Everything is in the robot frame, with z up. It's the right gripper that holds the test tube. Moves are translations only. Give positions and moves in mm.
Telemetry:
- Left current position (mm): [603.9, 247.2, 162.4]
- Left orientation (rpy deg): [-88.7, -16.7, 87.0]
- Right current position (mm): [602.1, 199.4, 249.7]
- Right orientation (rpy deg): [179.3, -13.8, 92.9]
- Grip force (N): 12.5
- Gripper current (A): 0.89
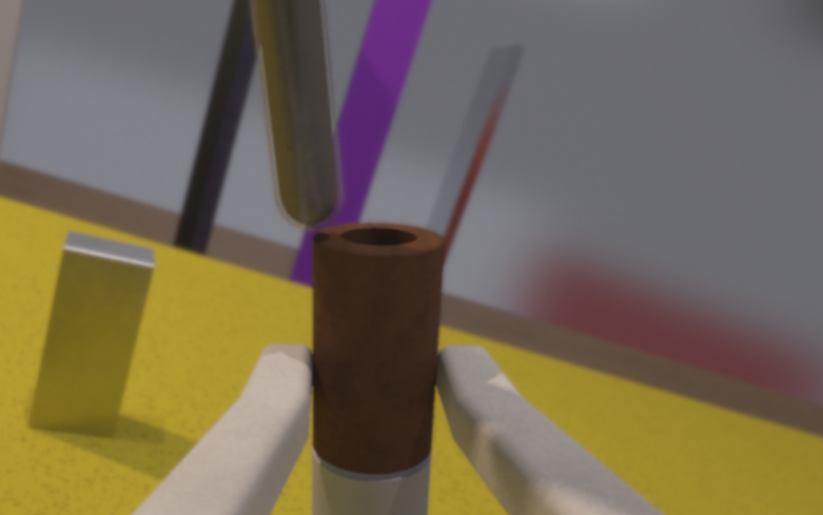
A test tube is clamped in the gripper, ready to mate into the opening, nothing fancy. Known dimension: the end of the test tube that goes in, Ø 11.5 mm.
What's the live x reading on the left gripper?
603.9 mm
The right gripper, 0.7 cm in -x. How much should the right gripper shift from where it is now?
[-7.0, 0.0, 0.0]
